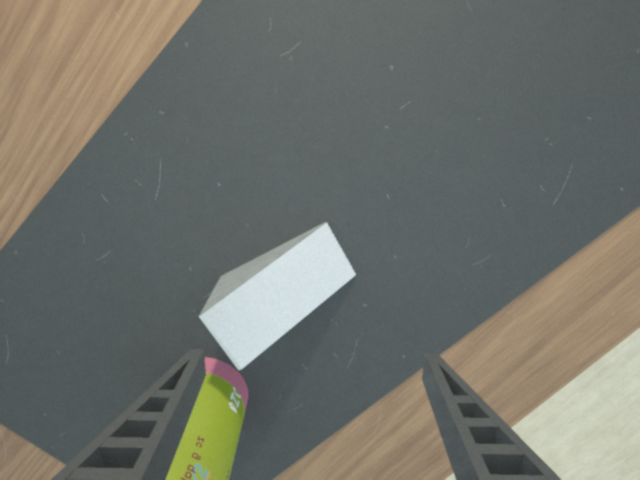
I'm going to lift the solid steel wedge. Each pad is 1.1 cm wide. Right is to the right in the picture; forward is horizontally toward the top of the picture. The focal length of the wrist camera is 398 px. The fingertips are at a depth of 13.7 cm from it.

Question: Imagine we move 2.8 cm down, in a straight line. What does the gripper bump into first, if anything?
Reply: Nothing

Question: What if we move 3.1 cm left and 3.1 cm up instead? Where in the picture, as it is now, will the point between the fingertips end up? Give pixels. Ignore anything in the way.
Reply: [196, 437]

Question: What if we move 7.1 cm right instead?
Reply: [521, 364]

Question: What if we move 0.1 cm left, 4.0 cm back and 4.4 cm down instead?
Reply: [314, 376]

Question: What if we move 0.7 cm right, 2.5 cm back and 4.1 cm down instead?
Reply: [330, 353]

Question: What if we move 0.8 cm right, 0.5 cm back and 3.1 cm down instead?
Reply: [333, 326]

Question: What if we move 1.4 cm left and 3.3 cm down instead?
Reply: [281, 315]

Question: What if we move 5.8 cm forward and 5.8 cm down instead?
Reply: [315, 167]
